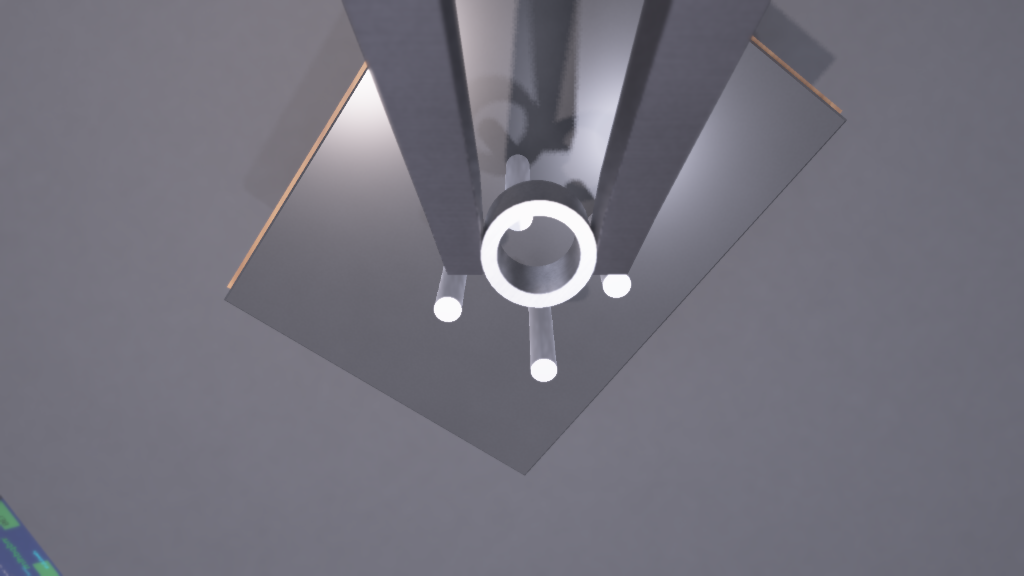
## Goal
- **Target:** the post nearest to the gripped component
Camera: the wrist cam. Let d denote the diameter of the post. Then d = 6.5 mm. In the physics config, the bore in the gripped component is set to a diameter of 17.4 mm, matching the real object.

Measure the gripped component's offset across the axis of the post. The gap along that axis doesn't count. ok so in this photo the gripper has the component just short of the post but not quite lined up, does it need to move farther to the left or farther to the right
farther to the left
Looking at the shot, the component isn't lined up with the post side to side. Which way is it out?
Right
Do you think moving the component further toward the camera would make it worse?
No
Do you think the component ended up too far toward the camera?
No
